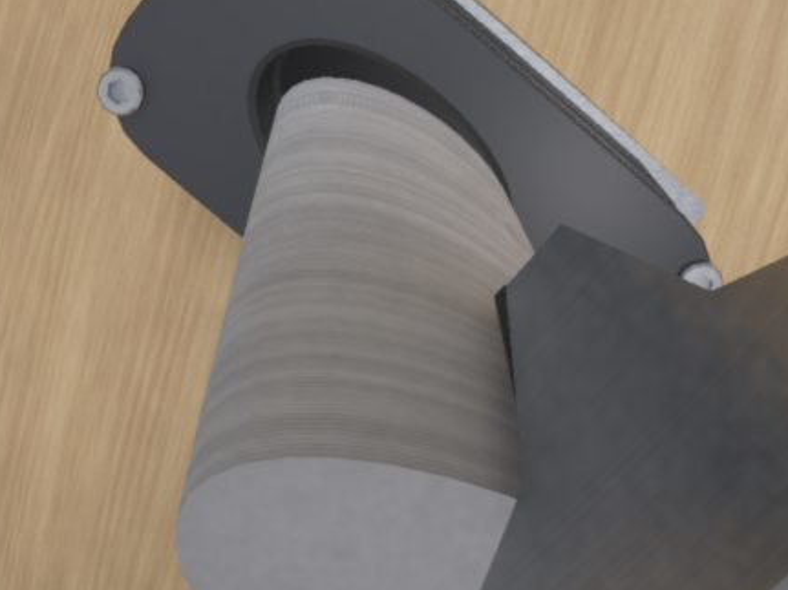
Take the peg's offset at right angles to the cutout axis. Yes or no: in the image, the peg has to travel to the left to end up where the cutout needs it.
Yes

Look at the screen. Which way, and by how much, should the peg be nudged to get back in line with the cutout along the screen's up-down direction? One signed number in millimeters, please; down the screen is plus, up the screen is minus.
-1 mm

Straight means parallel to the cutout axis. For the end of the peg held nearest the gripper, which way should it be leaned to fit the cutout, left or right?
left

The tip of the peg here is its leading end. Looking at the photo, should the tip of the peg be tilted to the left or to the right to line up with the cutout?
To the right.

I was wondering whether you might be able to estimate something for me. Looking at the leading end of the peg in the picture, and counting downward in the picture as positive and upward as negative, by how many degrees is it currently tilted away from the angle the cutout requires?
-4°

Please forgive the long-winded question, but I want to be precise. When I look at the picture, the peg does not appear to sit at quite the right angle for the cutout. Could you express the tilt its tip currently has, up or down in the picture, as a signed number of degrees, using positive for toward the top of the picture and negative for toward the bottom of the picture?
+4°

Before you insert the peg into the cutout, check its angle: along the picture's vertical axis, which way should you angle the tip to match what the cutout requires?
Down

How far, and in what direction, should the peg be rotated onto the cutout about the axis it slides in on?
2 degrees clockwise
